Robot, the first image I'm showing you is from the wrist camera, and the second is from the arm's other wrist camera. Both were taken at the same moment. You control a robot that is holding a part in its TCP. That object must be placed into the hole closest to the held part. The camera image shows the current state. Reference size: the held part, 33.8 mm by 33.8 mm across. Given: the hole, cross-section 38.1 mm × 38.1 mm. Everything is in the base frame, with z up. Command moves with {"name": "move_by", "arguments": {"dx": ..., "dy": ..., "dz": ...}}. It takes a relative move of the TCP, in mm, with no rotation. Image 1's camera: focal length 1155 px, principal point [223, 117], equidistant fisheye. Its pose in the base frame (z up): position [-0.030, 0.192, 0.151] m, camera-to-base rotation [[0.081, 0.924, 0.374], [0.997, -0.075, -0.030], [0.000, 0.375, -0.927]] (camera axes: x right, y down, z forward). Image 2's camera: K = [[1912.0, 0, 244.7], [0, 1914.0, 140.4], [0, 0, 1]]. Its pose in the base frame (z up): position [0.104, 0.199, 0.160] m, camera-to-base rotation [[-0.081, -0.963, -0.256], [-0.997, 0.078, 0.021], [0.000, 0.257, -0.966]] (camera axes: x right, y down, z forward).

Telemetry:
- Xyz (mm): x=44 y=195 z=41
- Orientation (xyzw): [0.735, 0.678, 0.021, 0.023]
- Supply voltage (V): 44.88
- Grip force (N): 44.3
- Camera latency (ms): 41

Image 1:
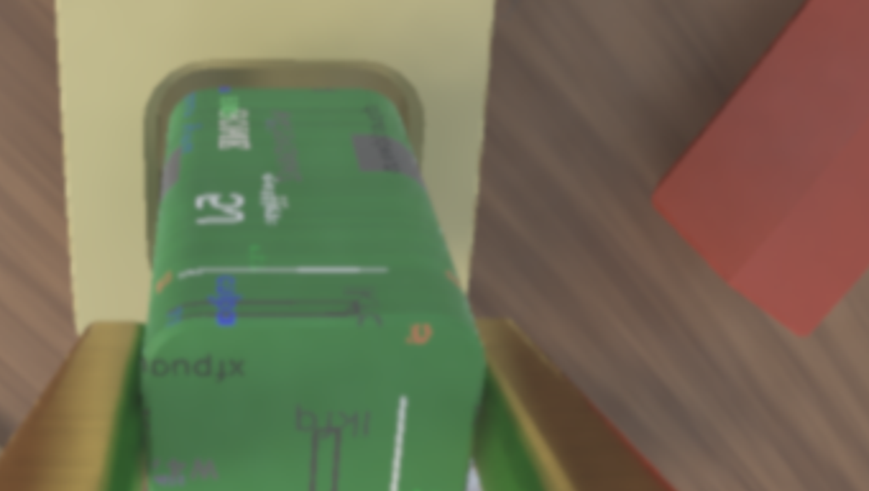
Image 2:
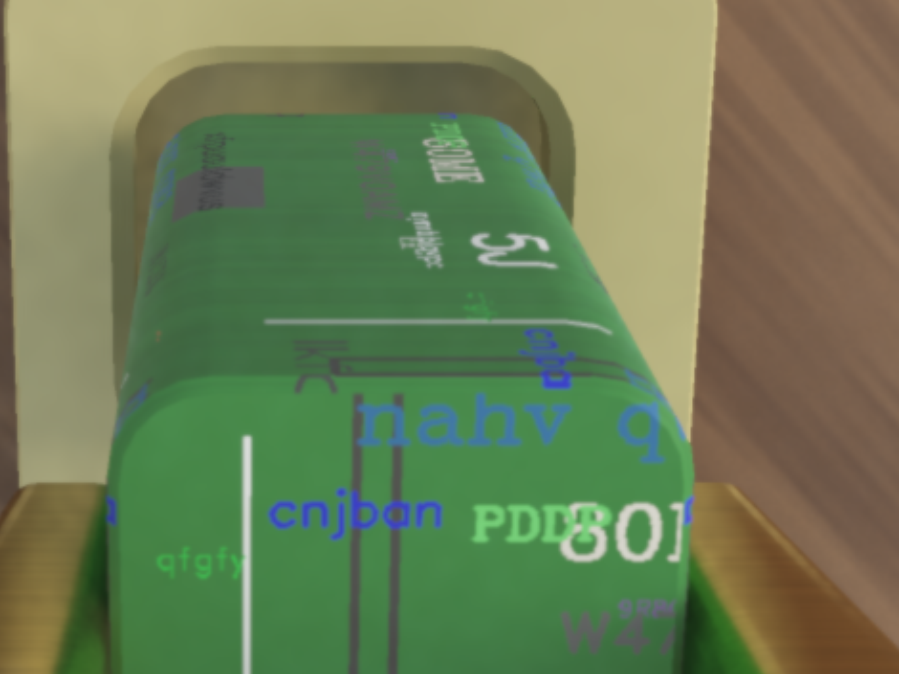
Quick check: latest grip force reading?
44.3 N
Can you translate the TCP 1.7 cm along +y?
{"name": "move_by", "arguments": {"dx": 0, "dy": 17, "dz": 0}}
